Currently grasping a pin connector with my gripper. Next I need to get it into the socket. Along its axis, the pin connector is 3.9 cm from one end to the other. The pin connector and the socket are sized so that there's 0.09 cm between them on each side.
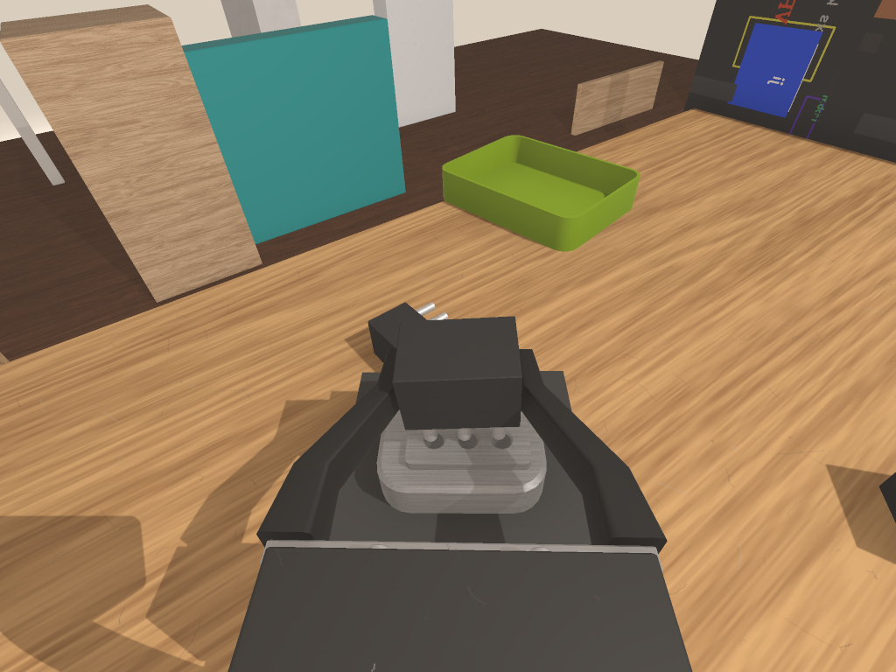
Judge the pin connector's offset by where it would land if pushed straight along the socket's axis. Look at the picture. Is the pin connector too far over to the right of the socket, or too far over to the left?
left

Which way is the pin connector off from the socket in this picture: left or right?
left

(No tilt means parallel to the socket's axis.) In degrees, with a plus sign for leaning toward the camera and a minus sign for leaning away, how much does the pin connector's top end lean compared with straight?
+3°

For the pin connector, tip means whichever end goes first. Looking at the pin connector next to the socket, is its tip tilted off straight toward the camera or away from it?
Its tip is tilted off away from the camera.

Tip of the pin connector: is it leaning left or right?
Right.
